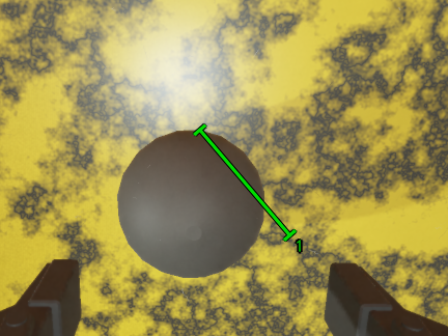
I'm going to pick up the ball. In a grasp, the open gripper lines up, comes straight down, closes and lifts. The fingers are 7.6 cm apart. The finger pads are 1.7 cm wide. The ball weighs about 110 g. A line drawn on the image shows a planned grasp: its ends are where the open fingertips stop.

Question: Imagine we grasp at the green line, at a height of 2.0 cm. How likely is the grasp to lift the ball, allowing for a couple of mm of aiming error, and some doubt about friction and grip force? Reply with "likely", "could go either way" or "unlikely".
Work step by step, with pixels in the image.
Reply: Open fingertips: [199, 129] and [289, 235]
Way in: a finger hits the ball at [187, 160].
Answer: unlikely
